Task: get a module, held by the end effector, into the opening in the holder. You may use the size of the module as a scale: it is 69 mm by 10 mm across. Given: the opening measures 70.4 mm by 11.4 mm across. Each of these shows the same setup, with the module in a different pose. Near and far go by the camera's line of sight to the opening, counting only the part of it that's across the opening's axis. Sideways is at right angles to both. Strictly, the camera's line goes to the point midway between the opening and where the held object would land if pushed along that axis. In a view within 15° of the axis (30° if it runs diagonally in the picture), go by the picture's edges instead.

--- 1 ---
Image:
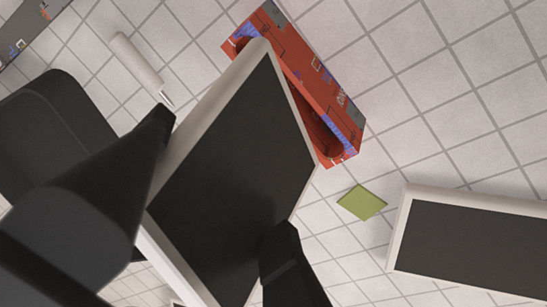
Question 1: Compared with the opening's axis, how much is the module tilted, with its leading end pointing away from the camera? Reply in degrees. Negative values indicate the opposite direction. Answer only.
-11

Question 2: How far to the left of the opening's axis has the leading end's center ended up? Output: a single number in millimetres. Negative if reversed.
0.0

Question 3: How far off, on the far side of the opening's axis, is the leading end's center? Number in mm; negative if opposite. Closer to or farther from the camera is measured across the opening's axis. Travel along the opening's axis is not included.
-0.2
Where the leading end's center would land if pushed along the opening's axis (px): [291, 101]

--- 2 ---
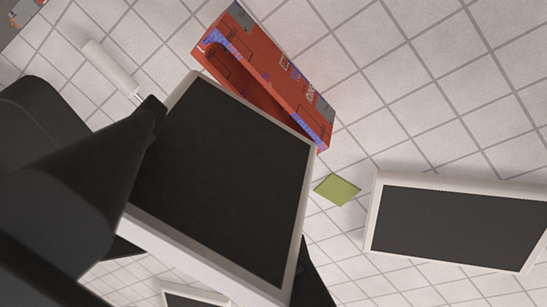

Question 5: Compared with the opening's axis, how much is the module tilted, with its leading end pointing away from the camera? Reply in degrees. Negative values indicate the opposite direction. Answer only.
+7

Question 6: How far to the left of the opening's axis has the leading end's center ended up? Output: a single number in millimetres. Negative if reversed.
+1.9

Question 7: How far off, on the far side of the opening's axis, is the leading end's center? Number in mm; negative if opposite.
+3.2
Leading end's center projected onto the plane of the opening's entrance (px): [255, 106]

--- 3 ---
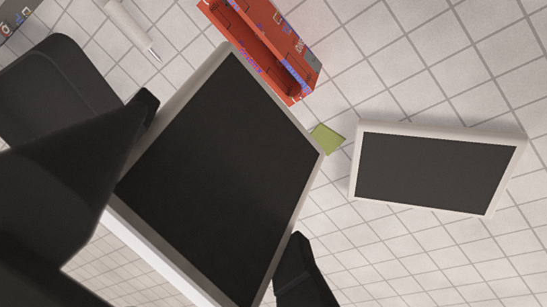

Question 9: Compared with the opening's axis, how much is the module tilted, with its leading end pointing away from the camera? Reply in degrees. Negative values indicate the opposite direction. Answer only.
-4

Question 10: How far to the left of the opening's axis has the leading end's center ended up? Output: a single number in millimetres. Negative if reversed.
-19.8

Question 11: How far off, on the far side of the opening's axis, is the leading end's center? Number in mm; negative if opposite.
-12.5
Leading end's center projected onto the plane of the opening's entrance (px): [298, 47]

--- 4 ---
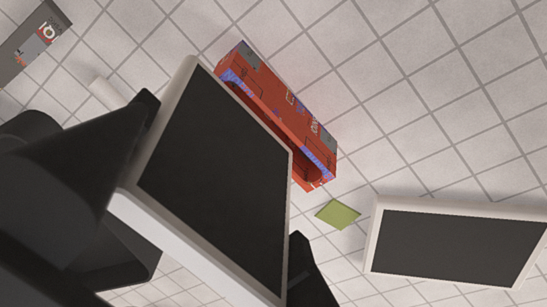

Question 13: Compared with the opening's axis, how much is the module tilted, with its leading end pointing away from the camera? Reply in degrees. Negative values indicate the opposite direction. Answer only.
+4

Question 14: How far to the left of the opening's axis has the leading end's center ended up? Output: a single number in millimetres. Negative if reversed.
+18.1

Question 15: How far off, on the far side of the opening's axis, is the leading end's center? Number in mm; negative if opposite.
-11.2
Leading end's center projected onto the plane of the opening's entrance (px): [241, 106]

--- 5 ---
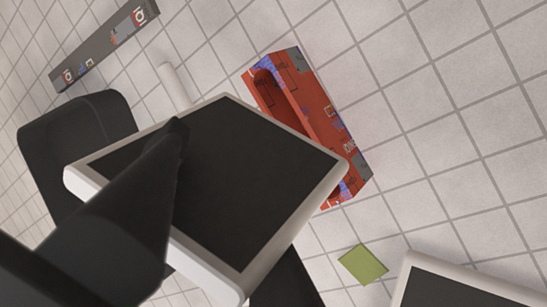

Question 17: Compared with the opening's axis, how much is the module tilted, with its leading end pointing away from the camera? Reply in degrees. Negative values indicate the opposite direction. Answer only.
+1

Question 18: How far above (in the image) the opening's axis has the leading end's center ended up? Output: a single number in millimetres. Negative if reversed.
+4.8

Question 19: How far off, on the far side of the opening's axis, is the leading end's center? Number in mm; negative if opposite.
0.0
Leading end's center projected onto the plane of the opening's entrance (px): [290, 126]

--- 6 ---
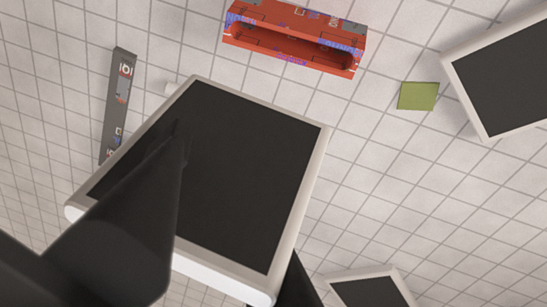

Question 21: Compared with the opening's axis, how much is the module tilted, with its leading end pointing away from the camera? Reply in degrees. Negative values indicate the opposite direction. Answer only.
+3

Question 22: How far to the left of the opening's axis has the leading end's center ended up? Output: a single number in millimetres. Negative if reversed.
+3.5

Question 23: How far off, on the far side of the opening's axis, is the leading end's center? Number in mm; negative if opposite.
0.0
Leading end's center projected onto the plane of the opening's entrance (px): [284, 43]

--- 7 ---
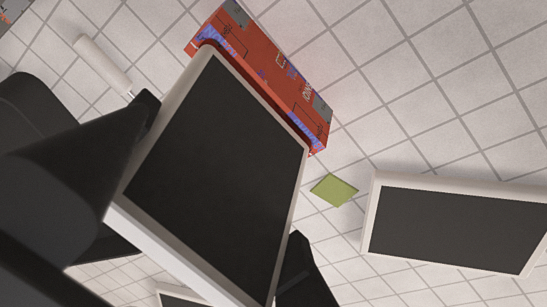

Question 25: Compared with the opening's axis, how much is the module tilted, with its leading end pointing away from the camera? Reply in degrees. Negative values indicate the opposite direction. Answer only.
0

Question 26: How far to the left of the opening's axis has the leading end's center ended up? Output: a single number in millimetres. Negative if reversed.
0.0

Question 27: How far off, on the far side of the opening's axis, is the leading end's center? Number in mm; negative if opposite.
0.0
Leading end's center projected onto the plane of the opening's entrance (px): [257, 100]
